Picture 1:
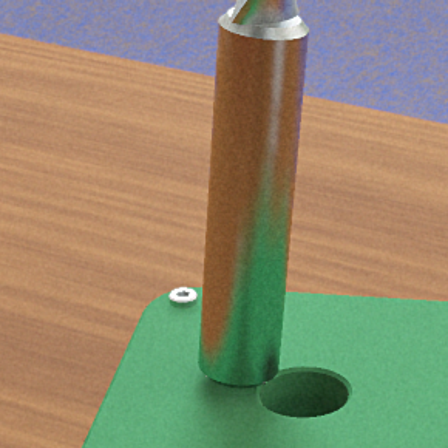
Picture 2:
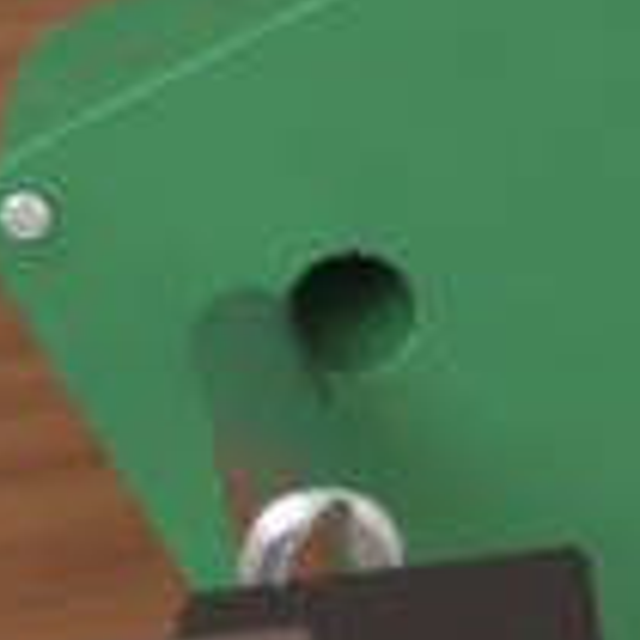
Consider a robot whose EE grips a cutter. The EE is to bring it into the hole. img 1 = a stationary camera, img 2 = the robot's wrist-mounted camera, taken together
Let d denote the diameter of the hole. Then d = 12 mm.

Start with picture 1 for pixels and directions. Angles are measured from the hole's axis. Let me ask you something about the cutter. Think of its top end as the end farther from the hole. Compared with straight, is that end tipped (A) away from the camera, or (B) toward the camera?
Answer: A
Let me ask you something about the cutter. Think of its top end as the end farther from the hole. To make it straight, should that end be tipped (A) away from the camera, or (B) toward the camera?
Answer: B
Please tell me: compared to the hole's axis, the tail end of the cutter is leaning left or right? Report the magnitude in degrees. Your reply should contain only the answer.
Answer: Right, 6°
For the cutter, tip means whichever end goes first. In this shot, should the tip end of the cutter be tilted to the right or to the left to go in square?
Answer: It should be tilted to the right.
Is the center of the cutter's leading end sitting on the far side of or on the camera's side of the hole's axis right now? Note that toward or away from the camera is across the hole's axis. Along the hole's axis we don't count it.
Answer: Far side
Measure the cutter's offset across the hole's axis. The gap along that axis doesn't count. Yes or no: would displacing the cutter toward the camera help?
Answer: Yes
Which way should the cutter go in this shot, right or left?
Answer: It should go right.
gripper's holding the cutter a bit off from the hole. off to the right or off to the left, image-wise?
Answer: to the left
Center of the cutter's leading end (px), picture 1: x=238, y=372
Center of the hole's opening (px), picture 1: x=304, y=391
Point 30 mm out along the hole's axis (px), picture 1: x=300, y=186
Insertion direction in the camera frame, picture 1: [-0.04, 0.83, 0.56]
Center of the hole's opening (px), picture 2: x=351, y=317
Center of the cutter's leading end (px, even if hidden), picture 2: x=246, y=341
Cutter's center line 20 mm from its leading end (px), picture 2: x=271, y=418
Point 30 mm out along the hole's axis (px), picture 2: x=391, y=470
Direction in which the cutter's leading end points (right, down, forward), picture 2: [-0.18, -0.23, 0.96]
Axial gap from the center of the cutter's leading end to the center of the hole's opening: 0.6 mm
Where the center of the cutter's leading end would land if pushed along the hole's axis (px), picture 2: x=246, y=338
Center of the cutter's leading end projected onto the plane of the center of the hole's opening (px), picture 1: x=238, y=376
